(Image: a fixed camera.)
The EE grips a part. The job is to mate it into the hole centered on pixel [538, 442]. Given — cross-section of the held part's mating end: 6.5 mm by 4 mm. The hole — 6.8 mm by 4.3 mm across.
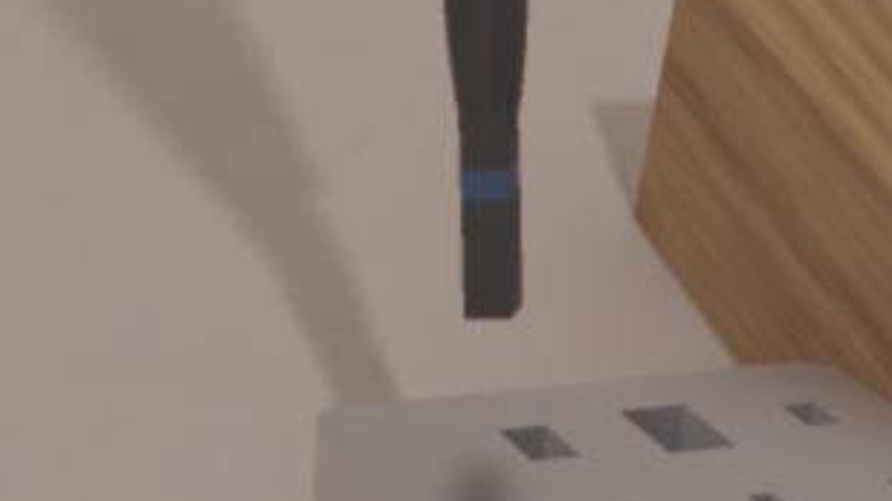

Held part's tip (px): (493, 313)
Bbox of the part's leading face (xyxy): [463, 306, 523, 320]
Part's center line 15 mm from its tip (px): (489, 132)
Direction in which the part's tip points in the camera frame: [0.04, 0.99, 0.17]
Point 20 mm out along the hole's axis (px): (554, 206)
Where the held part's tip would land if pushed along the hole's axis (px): (488, 400)
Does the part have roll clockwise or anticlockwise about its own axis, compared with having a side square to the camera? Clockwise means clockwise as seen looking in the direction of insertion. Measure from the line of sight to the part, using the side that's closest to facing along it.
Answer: Clockwise
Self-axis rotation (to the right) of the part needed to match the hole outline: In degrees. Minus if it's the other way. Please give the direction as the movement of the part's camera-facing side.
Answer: +32.5
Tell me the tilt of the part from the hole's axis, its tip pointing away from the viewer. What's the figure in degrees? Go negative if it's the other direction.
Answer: -9.4
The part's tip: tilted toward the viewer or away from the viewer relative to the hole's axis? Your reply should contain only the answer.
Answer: Toward
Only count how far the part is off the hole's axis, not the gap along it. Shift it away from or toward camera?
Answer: Toward
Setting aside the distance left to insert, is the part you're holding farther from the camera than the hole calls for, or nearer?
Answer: Farther
